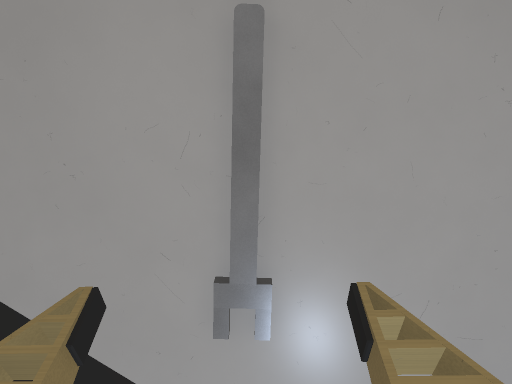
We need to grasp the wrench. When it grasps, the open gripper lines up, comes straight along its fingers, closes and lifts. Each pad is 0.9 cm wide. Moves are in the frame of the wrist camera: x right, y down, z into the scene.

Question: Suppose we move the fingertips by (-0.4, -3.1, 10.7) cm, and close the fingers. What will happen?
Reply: It's held firmly, and lifts cleanly.

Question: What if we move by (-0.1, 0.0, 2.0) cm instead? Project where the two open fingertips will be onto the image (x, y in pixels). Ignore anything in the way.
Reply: (124, 279) and (328, 276)

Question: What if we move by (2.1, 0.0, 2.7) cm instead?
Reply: (193, 274) and (387, 271)

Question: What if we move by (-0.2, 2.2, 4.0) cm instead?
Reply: (142, 321) and (317, 318)

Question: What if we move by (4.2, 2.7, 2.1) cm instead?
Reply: (252, 356) and (455, 353)

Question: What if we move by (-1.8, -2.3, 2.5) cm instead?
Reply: (82, 210) and (277, 207)

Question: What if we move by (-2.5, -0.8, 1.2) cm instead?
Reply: (41, 260) and (259, 256)

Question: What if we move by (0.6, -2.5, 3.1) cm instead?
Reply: (154, 204) and (341, 200)

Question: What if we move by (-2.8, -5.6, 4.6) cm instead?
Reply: (83, 129) and (250, 125)
